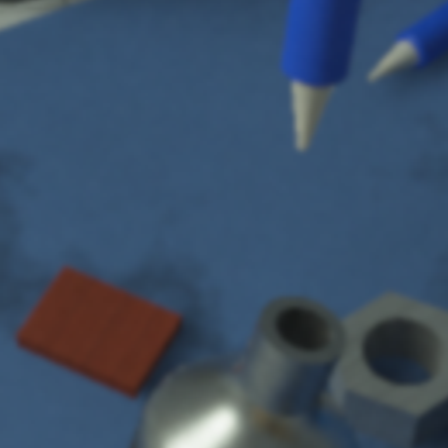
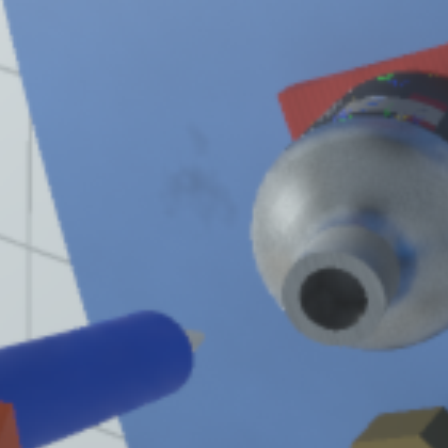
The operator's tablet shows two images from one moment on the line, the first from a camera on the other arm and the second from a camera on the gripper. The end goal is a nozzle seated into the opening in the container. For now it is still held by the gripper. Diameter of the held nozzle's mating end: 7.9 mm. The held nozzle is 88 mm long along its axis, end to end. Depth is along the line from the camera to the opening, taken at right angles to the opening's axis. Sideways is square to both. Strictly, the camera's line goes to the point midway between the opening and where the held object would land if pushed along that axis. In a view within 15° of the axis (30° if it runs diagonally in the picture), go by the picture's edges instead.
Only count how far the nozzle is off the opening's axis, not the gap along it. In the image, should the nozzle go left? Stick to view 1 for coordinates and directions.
No

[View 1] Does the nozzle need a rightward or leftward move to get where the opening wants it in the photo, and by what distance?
Rightward, 12.8 mm

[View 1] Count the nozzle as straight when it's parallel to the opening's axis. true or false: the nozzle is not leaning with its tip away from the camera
true

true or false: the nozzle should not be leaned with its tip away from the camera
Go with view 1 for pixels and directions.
false

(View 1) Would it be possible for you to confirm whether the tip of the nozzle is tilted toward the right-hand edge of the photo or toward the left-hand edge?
It is tilted toward the right-hand edge.

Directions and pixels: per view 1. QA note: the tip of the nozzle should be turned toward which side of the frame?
Left
